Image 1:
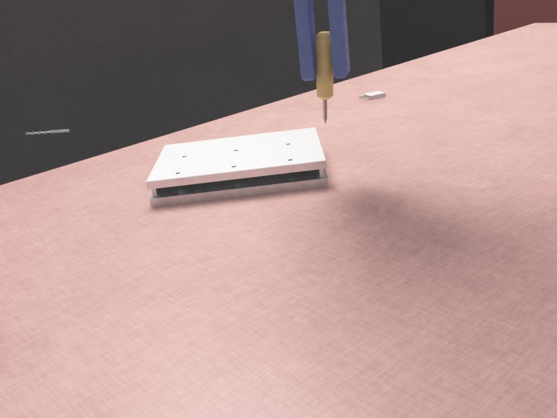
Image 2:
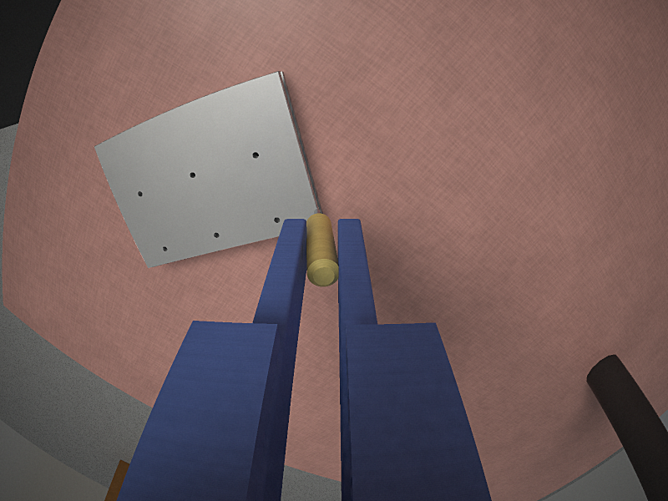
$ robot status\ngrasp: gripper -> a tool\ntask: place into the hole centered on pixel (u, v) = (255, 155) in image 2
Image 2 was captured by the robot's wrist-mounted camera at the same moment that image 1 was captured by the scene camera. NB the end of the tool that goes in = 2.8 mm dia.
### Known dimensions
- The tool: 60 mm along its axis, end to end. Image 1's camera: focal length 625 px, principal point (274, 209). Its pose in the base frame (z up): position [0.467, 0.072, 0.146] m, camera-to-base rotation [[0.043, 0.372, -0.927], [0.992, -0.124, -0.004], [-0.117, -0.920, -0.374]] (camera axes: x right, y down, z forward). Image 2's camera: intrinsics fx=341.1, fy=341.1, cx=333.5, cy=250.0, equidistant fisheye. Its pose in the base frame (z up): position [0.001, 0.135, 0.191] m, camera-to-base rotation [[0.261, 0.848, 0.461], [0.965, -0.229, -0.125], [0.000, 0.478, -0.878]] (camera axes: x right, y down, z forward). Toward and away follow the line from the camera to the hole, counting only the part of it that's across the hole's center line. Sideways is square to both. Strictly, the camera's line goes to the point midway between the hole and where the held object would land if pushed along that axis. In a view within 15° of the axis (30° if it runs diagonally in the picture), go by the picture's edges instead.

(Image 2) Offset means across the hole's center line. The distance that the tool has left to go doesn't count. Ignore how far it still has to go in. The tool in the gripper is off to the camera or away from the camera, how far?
Away from the camera, 5.8 mm.
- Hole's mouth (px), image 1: (287, 144)
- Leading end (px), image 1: (325, 124)
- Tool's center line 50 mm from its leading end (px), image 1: (324, 48)
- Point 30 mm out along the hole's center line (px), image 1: (283, 103)
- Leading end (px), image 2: (317, 208)
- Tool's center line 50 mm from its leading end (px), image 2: (322, 260)
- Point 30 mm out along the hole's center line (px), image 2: (241, 170)
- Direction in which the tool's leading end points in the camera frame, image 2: [-0.08, -0.48, 0.88]
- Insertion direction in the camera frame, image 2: [0.00, -0.48, 0.88]
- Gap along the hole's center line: 19.3 mm
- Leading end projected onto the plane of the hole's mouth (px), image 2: (318, 195)
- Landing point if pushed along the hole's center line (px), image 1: (327, 151)

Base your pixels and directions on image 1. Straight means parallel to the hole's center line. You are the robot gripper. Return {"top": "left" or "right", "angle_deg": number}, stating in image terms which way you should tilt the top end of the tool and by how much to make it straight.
{"top": "left", "angle_deg": 5}

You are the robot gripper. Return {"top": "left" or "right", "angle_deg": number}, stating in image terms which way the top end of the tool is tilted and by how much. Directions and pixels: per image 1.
{"top": "right", "angle_deg": 5}
